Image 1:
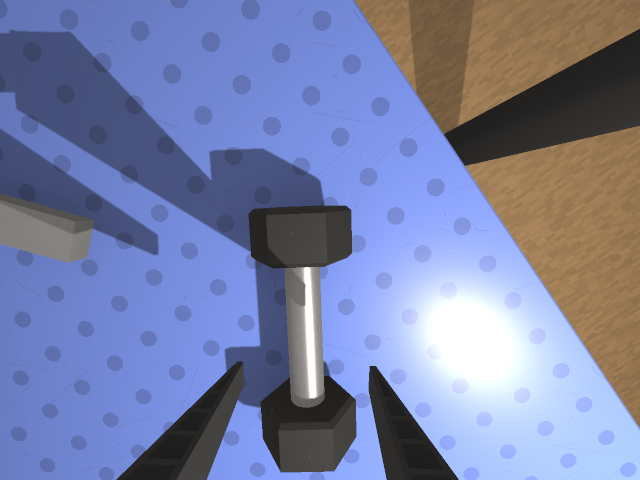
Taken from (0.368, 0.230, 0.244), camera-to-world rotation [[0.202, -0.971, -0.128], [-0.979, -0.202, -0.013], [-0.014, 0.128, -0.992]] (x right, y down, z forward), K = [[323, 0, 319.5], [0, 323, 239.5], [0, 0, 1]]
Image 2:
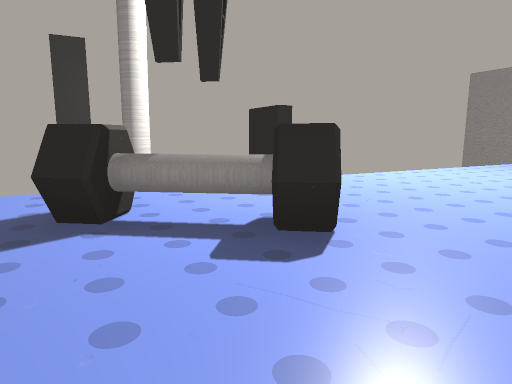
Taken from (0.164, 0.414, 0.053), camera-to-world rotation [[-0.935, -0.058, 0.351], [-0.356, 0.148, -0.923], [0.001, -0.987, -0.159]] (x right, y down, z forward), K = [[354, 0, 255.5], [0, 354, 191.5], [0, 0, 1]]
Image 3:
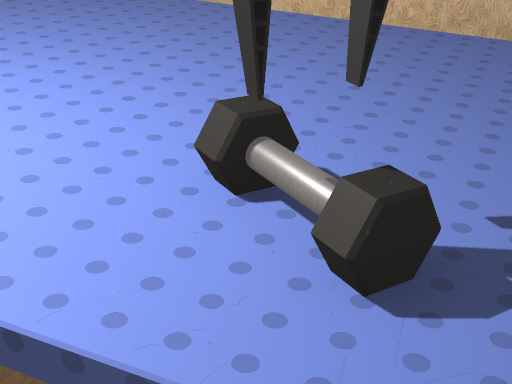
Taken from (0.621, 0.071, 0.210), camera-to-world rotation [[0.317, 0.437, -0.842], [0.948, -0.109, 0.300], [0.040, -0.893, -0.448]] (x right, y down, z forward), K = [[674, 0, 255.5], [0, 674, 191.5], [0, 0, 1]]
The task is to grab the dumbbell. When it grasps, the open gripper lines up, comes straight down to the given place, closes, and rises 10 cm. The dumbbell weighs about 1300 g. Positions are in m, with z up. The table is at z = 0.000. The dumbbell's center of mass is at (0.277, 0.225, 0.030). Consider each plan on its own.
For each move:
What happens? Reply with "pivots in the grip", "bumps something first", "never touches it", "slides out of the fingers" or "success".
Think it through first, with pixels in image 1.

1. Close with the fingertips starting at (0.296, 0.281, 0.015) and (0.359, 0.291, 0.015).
Open fingertips: (235, 281) and (237, 193)
Their height above the table: 0.015 m
Way in: clear.
Between the pads: nothing. They close 0.005 m to the side of it.
Answer: never touches it

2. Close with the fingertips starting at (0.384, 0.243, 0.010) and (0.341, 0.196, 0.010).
Open fingertips: (311, 172) and (363, 244)
Their height above the table: 0.010 m
Way in: clear.
The fingers overlap it by 0.045 m from their tips.
They meet a corner or a slope.
That's too steep for friction to hold.
Answer: slides out of the fingers
